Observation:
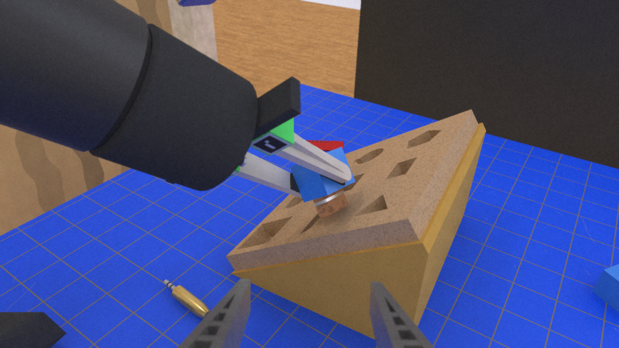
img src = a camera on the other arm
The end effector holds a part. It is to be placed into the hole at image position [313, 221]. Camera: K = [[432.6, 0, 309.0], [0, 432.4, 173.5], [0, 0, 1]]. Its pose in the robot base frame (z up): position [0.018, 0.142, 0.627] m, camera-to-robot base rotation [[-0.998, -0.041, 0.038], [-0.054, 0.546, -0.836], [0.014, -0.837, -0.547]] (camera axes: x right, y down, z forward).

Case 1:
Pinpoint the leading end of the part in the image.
[337, 210]
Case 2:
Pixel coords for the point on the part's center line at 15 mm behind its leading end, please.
[328, 188]
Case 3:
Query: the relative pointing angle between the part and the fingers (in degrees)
57
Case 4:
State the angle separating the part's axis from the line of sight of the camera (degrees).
83
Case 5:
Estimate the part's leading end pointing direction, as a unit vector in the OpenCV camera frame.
[0.37, 0.93, 0.02]
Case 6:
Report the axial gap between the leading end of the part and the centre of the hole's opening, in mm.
3.5
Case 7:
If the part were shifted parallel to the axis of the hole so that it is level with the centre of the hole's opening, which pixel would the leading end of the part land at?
[339, 214]
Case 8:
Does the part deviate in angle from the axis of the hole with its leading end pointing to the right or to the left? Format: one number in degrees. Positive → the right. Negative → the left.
-9
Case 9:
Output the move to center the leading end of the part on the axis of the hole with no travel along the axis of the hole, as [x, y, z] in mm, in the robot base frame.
[16.5, -8.3, -12.7]
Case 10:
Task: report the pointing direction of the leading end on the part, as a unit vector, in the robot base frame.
[-0.40, 0.47, -0.78]
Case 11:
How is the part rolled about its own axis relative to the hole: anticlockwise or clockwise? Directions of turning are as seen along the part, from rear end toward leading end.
Clockwise
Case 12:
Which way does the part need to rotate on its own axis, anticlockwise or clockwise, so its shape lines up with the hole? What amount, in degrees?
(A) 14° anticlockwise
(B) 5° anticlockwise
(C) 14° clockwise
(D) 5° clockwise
B
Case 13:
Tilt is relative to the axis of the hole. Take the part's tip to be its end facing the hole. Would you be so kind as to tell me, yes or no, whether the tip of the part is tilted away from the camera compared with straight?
No
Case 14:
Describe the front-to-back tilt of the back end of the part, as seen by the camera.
Leaning away from the camera
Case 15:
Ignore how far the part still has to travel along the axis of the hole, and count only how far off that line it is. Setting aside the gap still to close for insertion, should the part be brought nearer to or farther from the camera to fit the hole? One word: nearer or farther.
farther
